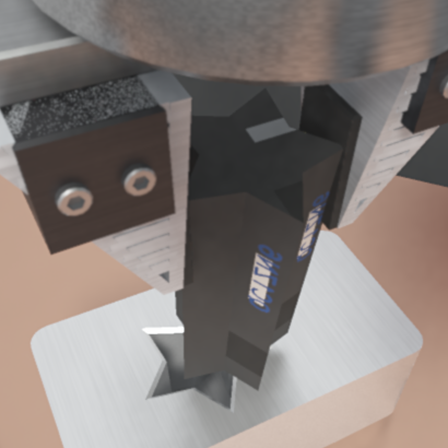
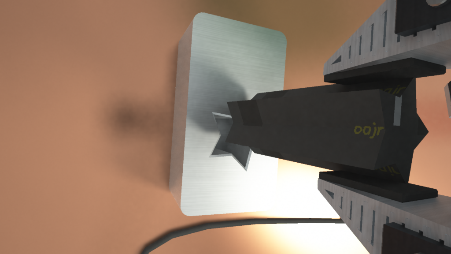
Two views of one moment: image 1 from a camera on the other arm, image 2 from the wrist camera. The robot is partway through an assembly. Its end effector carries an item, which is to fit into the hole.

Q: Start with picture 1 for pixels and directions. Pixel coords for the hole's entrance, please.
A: (202, 355)
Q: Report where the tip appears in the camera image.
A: (229, 340)
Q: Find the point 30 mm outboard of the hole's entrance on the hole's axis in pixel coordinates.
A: (196, 286)
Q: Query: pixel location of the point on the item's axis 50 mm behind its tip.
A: (243, 228)
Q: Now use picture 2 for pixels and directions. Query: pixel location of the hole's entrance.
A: (238, 136)
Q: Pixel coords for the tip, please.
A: (248, 123)
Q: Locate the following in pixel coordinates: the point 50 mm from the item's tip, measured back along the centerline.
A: (333, 127)
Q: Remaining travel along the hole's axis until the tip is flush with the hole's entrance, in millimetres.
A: 6 mm
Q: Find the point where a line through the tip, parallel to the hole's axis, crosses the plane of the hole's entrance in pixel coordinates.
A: (243, 122)
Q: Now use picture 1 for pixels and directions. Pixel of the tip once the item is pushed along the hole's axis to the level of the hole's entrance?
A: (229, 351)
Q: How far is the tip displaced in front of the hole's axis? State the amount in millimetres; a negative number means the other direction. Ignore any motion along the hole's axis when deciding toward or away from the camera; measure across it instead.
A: -1
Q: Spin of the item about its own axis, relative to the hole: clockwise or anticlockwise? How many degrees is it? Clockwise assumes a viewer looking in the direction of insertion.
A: Anticlockwise, 2 deg
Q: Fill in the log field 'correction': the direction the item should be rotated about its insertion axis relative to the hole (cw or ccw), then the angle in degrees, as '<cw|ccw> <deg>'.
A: cw 2
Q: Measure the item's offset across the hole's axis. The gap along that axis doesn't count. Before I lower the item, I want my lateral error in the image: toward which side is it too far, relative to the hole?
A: The right.
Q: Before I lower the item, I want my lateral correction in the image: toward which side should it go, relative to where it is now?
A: The left.
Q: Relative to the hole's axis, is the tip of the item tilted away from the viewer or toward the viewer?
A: Away
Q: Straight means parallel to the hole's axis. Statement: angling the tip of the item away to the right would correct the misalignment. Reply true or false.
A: true
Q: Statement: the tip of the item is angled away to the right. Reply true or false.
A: false
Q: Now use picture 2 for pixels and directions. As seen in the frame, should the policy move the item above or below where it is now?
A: Below
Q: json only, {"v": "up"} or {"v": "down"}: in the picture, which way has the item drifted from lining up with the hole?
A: {"v": "up"}
